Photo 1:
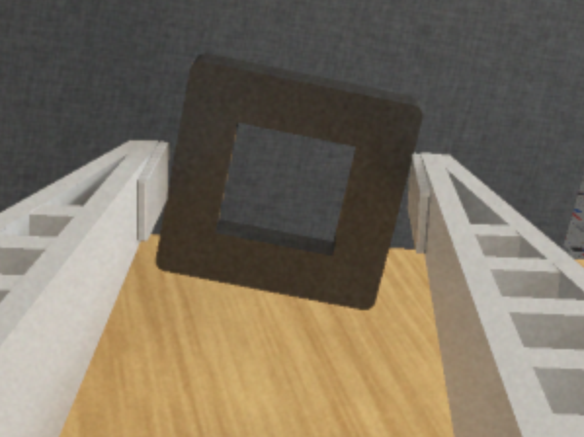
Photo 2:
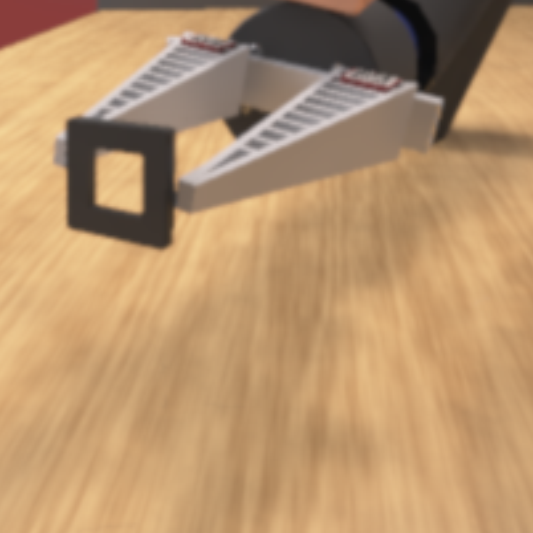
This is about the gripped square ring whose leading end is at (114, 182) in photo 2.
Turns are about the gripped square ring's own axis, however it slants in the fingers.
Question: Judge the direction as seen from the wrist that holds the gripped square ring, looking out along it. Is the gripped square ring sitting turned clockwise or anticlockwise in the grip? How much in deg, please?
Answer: 9 deg clockwise

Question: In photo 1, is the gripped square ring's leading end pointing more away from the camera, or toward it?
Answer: away

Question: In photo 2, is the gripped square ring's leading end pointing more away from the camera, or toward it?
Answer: toward

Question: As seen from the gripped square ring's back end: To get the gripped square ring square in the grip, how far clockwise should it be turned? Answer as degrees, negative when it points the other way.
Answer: -9
